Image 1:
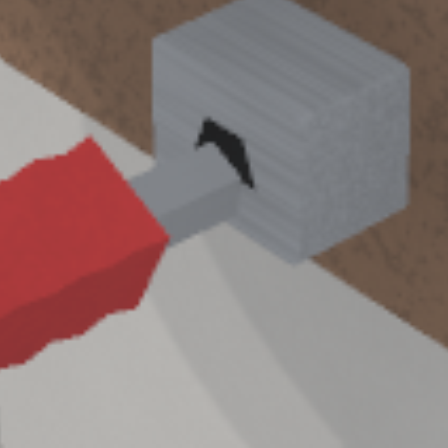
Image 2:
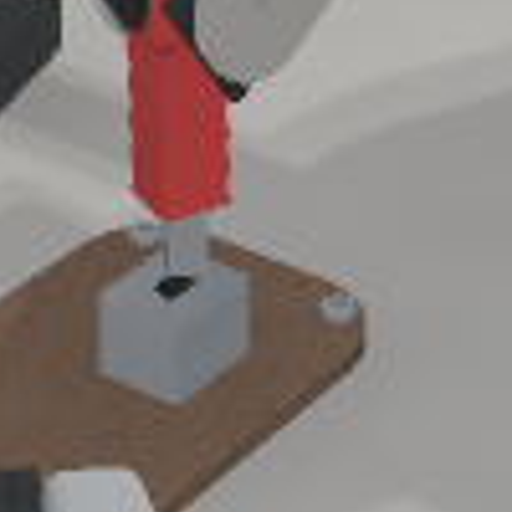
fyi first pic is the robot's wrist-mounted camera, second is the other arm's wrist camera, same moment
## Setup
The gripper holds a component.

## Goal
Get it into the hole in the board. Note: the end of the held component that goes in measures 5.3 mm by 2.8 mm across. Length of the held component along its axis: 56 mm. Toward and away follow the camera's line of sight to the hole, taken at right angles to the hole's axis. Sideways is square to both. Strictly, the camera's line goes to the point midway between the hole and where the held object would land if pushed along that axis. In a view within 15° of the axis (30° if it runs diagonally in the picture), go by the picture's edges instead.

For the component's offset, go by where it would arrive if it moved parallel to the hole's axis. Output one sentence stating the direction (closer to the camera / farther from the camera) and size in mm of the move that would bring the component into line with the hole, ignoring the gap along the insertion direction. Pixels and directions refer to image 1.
Move it 1.2 mm farther from the camera.
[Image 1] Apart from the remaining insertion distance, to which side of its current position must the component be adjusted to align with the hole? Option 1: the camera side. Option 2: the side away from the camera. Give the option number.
2
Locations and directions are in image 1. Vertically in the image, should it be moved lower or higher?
Higher
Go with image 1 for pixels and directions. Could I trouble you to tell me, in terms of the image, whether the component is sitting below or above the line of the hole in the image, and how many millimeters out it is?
Below, 1.2 mm
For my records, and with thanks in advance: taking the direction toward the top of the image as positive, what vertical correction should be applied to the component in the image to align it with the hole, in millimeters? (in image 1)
+1.2 mm
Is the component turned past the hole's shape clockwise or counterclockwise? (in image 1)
clockwise
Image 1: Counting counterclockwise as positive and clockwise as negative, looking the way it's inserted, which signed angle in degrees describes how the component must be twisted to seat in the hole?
24.5°
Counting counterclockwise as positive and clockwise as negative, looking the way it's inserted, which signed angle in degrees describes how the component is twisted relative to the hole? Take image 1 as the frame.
-24.5°
